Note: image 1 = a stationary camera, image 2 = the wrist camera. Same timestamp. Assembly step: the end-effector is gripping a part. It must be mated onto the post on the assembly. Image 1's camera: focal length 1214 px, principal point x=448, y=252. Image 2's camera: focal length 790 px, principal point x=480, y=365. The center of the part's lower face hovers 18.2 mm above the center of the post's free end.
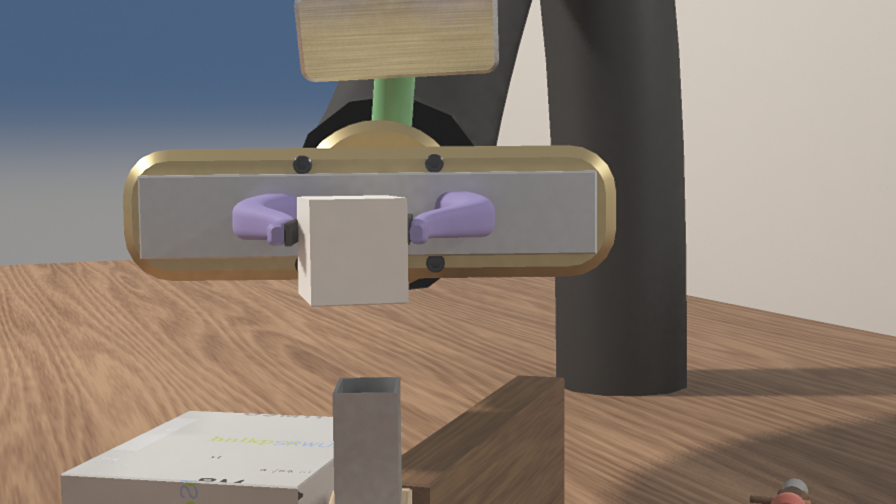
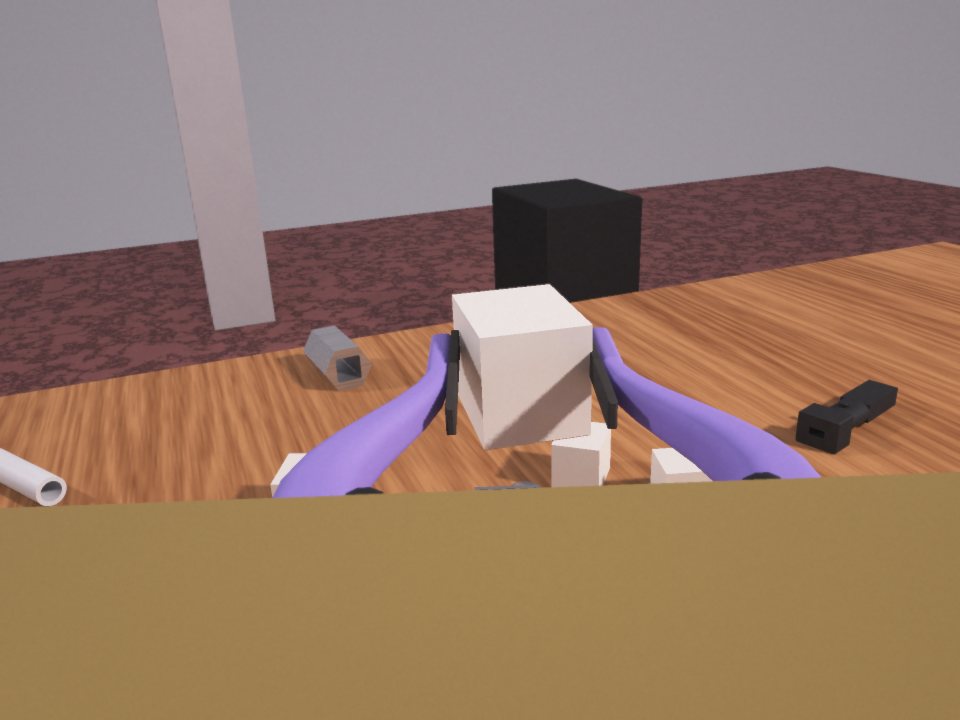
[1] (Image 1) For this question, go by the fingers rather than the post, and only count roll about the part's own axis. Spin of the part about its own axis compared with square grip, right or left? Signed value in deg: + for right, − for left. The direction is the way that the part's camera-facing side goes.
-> 12
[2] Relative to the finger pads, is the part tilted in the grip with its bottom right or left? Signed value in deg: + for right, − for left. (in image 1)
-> 0
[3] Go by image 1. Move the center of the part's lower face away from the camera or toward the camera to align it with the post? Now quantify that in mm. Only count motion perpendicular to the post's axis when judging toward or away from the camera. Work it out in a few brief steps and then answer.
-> Image 1: bottom at x=351, y=299, post at x=367, y=385
Image 2: bottom at x=520, y=414, post at x=508, y=509
Let g be the gap along the axis, d the offset away from image 1's camera, and s the offset to the right in image 1
s ≈ -2.9 mm
In image 1 it looks 17.2 mm out along the axis: 0.98 g + 0.19 d = 17.2
In image 2 it looks 17.2 mm out along the axis: 0.84 g - 0.54 d - 0.05 s = 17.2
Solving: g = 18.2 mm, d = -3.3 mm
So: away, 3.3 mm
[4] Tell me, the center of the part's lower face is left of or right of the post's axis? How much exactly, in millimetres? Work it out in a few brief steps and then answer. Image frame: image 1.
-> Bottom at x=351, y=299, post at x=367, y=385
Gap along the axis ≈ 18.2 mm
Pushed straight on, it lands at x=353, y=388
Its miss has a component of 14.4 px left
Scale that way ≈ 4.94 px/mm
Offset = 14.4 / 4.94 = 2.9 mm
So: left, 2.9 mm
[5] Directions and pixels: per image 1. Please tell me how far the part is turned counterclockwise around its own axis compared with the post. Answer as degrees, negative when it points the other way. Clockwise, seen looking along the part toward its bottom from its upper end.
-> 12
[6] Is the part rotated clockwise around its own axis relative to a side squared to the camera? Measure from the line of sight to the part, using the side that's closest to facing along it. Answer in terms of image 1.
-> no
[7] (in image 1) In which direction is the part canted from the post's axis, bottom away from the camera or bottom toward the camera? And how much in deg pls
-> toward, 1°
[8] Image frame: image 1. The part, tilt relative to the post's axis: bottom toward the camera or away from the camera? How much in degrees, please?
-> toward, 1°
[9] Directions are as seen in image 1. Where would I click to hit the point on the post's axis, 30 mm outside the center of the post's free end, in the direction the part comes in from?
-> x=365, y=238
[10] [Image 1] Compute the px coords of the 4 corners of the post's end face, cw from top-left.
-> x=339, y=377, x=400, y=376, x=397, y=393, x=332, y=394
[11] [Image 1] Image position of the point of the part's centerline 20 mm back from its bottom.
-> x=349, y=199
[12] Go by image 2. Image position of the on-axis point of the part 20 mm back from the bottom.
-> x=517, y=310
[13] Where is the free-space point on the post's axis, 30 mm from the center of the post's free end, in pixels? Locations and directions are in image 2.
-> x=504, y=361
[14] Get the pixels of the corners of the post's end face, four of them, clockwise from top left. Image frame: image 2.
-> x=474, y=487, x=539, y=484, x=546, y=535, x=474, y=538
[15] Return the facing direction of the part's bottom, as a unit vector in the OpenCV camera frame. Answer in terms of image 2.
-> [0.04, 0.92, 0.39]
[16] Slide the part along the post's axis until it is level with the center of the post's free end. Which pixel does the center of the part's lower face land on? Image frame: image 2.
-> x=522, y=499
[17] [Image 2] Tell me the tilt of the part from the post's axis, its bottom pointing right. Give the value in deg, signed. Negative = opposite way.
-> 0
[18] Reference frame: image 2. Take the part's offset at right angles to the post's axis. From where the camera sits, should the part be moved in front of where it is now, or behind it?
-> in front
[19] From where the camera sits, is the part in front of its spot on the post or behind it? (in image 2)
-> behind
